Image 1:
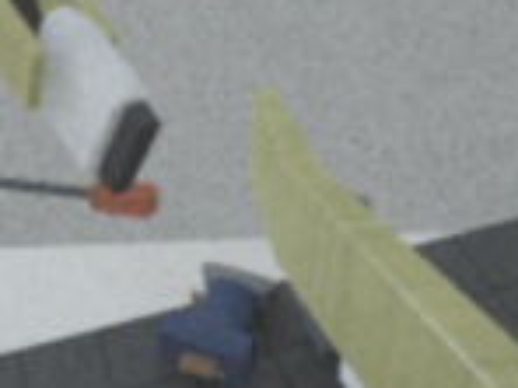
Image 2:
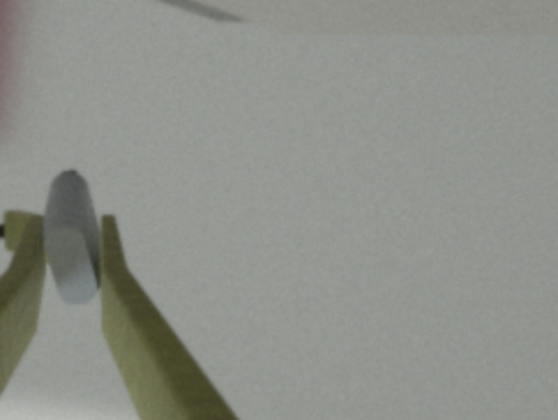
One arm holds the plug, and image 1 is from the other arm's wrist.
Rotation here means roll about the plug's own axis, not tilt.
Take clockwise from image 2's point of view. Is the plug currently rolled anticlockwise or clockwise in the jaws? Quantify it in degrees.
Anticlockwise, 13°

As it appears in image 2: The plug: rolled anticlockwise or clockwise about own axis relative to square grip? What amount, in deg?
Anticlockwise, 13°

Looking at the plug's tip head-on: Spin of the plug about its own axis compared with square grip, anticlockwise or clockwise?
Clockwise

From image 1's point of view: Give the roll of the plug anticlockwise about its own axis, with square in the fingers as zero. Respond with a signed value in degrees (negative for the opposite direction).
-13
